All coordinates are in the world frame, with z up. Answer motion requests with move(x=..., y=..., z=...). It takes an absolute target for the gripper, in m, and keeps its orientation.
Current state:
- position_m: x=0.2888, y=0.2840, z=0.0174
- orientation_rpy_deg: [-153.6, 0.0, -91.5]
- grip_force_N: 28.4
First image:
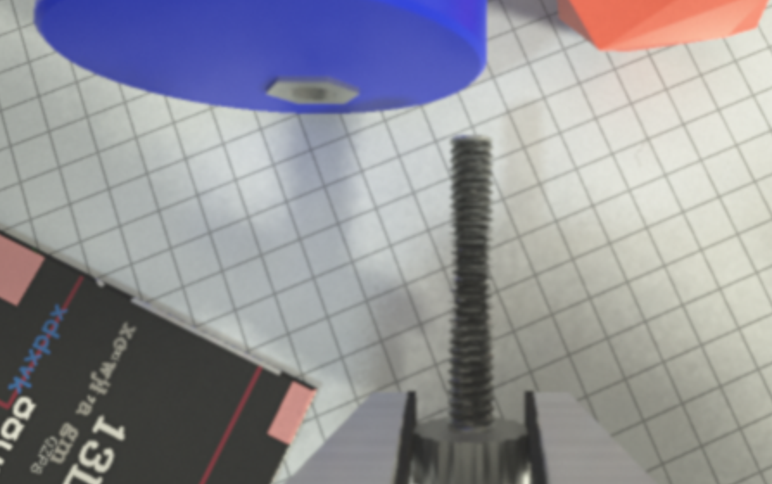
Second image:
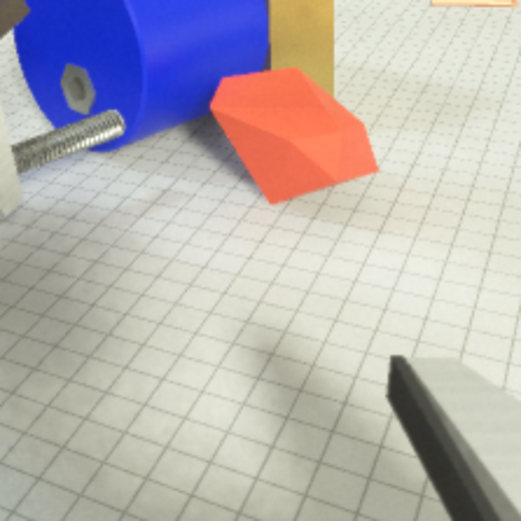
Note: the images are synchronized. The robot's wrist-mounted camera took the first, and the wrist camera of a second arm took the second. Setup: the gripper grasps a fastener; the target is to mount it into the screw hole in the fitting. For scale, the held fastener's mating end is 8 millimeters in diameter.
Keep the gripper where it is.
move(x=0.2888, y=0.2840, z=0.0174)

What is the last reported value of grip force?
28.4 N
